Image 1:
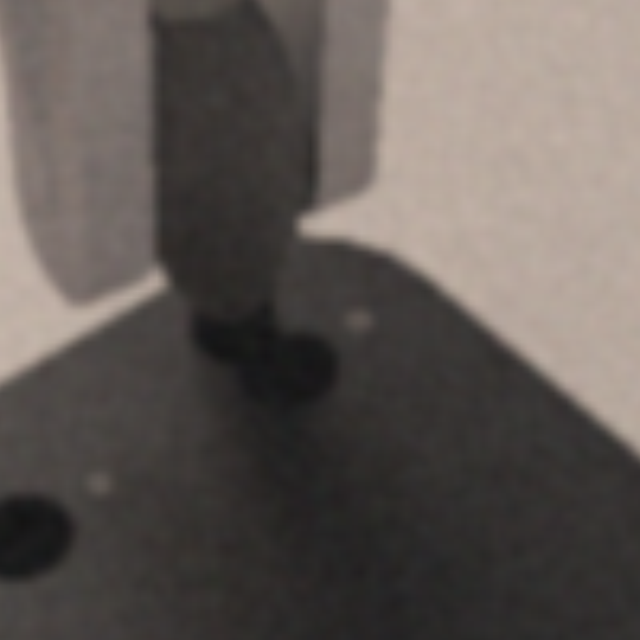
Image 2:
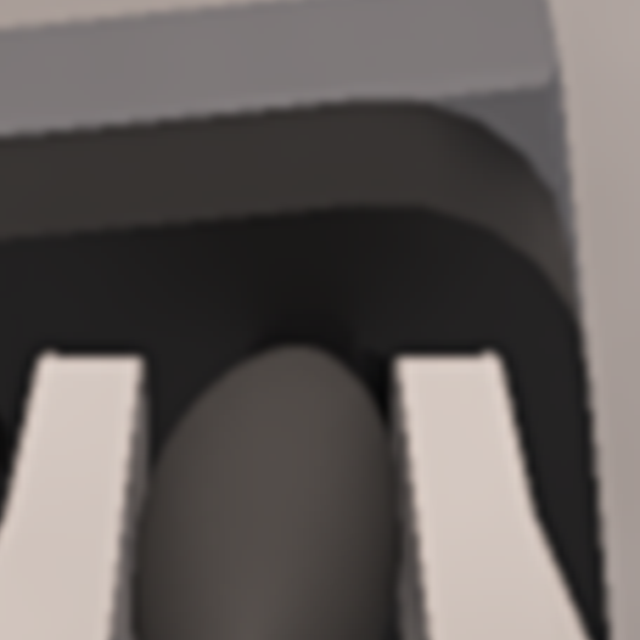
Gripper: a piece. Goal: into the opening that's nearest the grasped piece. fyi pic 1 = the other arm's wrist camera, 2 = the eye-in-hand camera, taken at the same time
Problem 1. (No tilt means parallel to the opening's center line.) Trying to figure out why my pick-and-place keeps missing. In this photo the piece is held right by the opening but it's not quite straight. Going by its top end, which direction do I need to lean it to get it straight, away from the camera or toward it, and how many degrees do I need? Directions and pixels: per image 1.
Away from the camera, 2°
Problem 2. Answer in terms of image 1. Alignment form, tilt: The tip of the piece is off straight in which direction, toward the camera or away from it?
The tip is off straight by 2° away from the camera.
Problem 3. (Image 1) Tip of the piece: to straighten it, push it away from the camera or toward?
Toward
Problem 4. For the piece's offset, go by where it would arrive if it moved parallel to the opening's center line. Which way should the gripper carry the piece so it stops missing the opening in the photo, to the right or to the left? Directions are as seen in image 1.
It should carry it to the right.
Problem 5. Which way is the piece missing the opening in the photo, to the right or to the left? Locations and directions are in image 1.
It's missing it to the left.
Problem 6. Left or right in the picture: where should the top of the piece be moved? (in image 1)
Right
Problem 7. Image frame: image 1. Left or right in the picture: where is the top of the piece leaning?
Left
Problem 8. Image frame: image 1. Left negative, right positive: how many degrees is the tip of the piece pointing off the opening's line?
3°
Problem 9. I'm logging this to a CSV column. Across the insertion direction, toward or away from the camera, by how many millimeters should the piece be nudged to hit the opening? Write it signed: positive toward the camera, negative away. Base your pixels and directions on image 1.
2
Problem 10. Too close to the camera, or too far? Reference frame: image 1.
Too far.
